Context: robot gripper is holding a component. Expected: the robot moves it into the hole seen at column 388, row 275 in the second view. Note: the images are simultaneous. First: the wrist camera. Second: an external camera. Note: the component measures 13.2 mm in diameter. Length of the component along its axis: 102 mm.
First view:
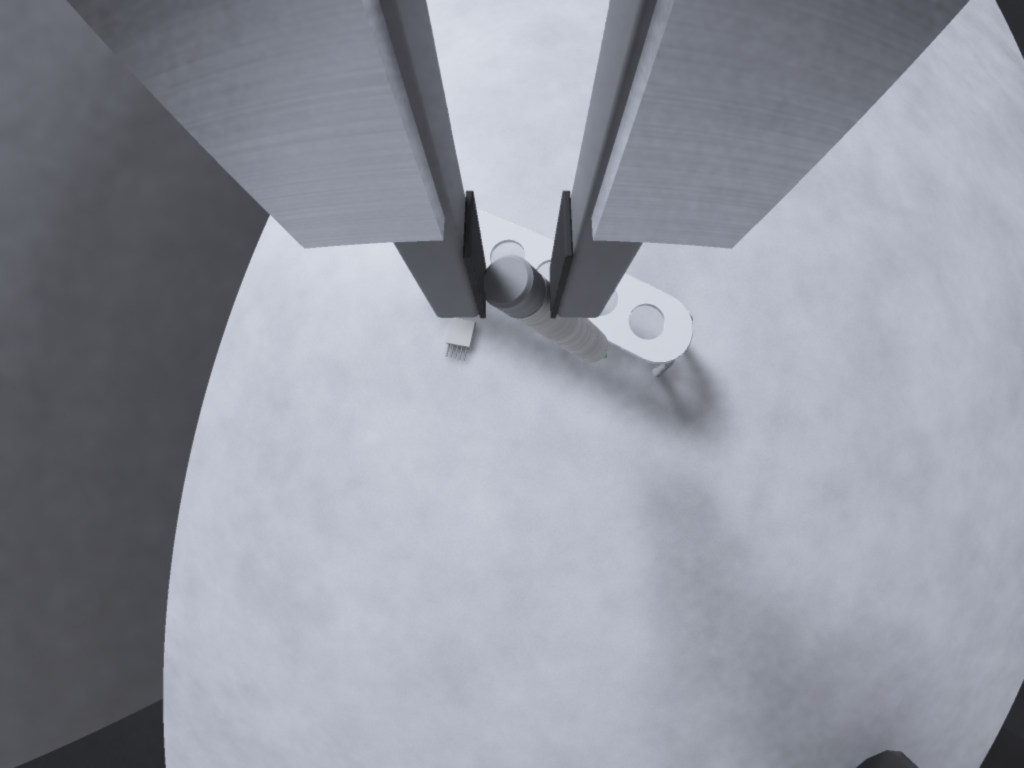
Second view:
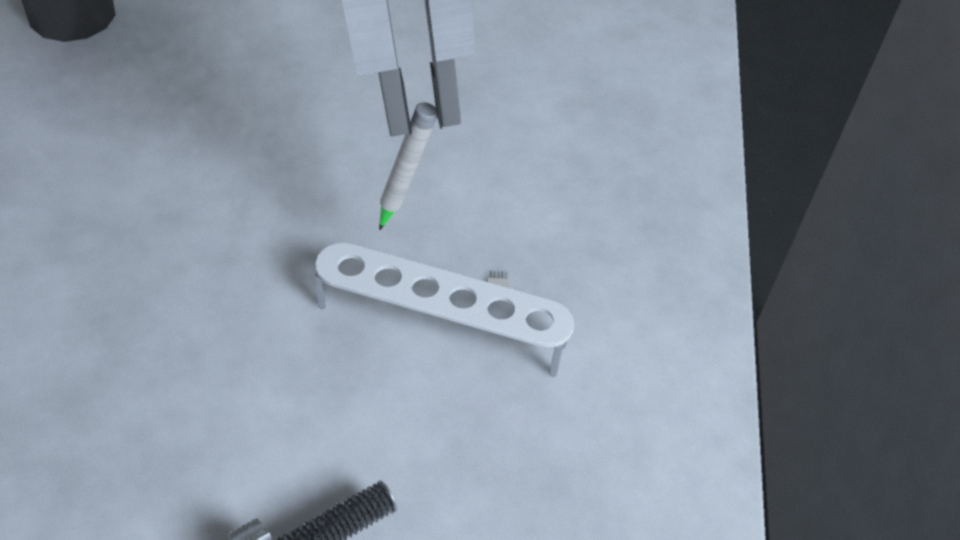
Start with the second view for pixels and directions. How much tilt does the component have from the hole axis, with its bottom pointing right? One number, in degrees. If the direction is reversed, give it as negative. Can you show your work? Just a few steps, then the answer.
Bottom at (379,229)
50 mm back along its center line: (401,174)
If it were straight, that would be at (378,174)
The difference has a component of 23.1 px right
At about 1.69 px/mm, that's 23.1 / 1.69 = 13.7 mm
Its upper end leans asin(13.7 / 50) = 16° that way, so its bottom points left
Final answer: -16
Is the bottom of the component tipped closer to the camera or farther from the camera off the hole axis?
closer
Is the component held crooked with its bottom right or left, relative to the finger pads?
left
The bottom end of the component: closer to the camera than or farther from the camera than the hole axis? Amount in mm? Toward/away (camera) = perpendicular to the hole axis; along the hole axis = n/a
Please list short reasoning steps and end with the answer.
The second view: bottom at (379,229), hole at (388,275)
The first view: bottom at (605,356), hole at (599,298)
Let g be the gap along the axis, d the offset away from the second view's camera, and s the offset to the right in the second view
s ≈ -4.6 mm
In the second view it looks 29.2 mm out along the axis: 0.62 g + 0.79 d = 29.2
In the first view it looks -24.3 mm out along the axis: 0.31 g - 0.95 d - 0.04 s = -24.3
Solving: g = 10.1 mm, d = 29.1 mm
Final answer: 29.1 mm farther
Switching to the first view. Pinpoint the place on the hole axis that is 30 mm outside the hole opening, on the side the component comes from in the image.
(602,275)
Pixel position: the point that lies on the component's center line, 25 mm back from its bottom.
(590,345)
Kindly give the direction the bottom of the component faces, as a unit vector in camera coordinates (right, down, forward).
[0.39, 0.12, 0.91]
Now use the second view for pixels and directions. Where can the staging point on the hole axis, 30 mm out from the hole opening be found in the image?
(387,244)
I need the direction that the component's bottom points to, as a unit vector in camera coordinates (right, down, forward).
[-0.32, 0.63, 0.71]
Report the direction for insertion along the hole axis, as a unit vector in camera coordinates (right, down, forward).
[-0.06, 0.62, 0.79]
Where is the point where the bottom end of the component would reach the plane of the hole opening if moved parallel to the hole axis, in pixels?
(380,239)
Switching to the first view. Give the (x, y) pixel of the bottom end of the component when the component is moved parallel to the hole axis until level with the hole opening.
(604,360)
